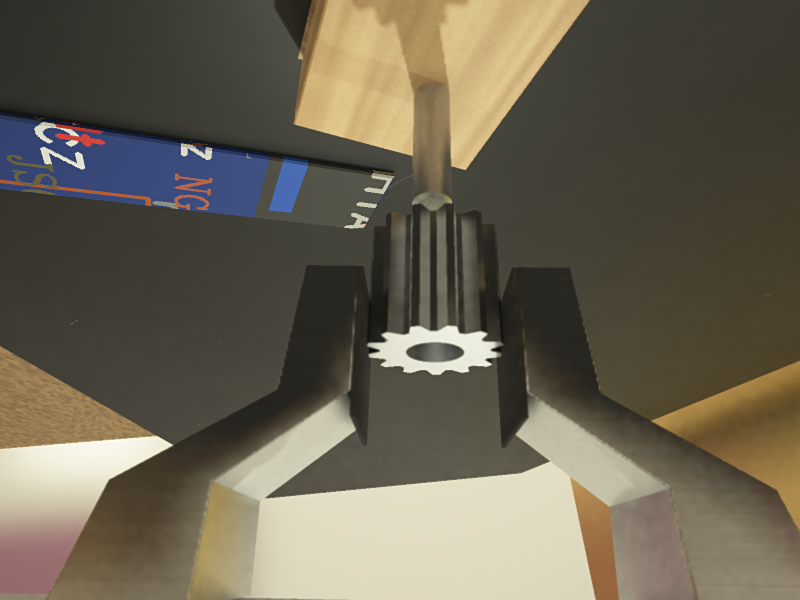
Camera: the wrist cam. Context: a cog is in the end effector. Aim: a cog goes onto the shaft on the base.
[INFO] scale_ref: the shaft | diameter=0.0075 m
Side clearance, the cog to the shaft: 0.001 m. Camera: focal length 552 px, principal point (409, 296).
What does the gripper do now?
It's lined up and straight, so push it straight on.
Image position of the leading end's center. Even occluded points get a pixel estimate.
(434, 239)
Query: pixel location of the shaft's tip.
(432, 207)
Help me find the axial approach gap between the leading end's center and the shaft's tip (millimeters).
7.1 mm
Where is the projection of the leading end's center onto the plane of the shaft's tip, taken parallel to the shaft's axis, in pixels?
(434, 206)
